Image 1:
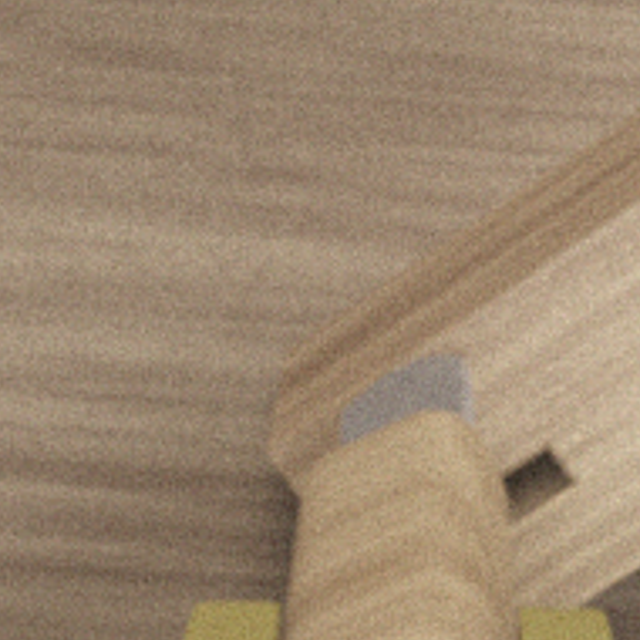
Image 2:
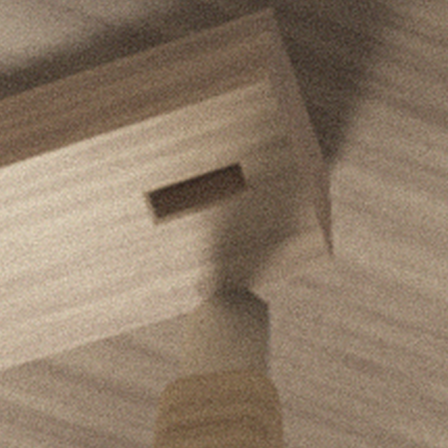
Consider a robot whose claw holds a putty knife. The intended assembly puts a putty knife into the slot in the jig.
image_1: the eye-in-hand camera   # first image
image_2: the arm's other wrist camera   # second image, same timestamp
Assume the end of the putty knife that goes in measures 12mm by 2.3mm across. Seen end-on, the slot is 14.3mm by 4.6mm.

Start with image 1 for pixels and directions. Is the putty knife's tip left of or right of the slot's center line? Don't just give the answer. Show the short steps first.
Tip at [408, 370], slot at [500, 508]
Gap along the axis ≈ 0.1 mm
Pushed straight in, it lands at [408, 369]
Its miss has a component of 88.4 px left
Scale that way ≈ 10.49 px/mm
Offset = 88.4 / 10.49 = 8.4 mm
Answer: Left
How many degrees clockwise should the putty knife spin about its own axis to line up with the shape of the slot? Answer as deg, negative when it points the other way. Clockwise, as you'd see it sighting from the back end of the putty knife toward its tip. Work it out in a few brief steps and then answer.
Across its tip, its midline runs from [385, 380] to [431, 359]
Matched to the slot, that would run from [387, 384] to [429, 356]
So it's rolled about 9° clockwise
Answer: -9
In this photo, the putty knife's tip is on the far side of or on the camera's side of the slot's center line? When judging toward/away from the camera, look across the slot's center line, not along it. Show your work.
Image 1: tip at [408, 370], slot at [500, 508]
Image 2: tip at [230, 293], slot at [197, 192]
Let g be the gap along the axis, d the offset away from image 1's camera, and s the offset to the right in image 1
s ≈ -8.4 mm
In image 1 it looks -13.7 mm out along the axis: 0.32 g + 0.95 d + 0.05 s = -13.7
In image 2 it looks 14.0 mm out along the axis: 0.36 g - 0.93 d - 0.11 s = 14.0
Solving: g = 0.1 mm, d = -14.0 mm
Answer: Camera's side
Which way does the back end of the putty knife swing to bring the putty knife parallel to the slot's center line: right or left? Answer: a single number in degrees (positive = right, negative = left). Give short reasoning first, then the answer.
Tip at [408, 370]
50 mm back along its center line: [402, 547]
If it were straight, that would be at [402, 547]
The difference has a component of 0.0 px right
At about 12.88 px/mm, that's 0.0 / 12.88 = 0.0 mm
Its back end leans asin(0.0 / 50) = 0° that way
Answer: 0
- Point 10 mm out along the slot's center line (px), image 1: [502, 543]
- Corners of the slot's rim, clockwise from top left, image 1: [425, 530], [548, 449], [575, 487], [452, 567]
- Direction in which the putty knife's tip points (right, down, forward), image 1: [0.00, -0.30, 0.95]
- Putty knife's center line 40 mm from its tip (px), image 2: [220, 422]
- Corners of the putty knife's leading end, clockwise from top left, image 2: [213, 292], [245, 287], [247, 294], [215, 298]
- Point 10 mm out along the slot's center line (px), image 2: [194, 218]
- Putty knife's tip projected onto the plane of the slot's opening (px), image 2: [230, 292]
